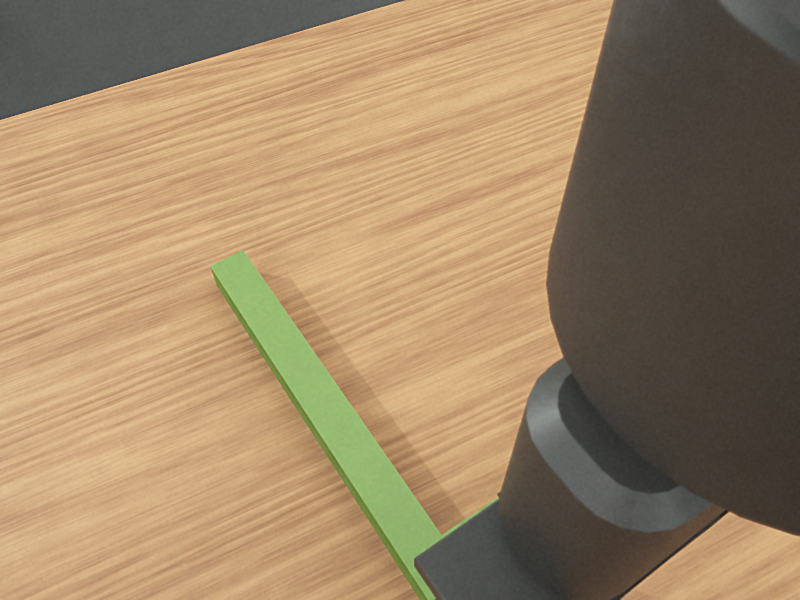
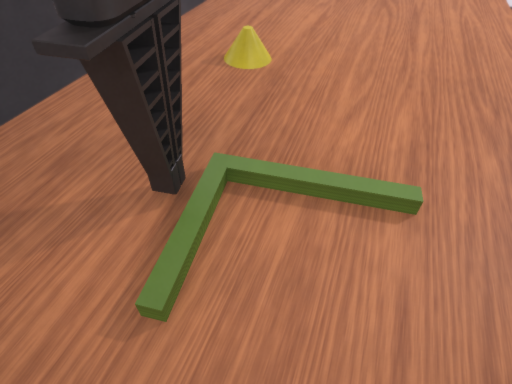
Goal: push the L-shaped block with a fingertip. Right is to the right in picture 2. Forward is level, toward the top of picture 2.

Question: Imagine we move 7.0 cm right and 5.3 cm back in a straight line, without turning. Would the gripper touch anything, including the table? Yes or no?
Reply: Yes
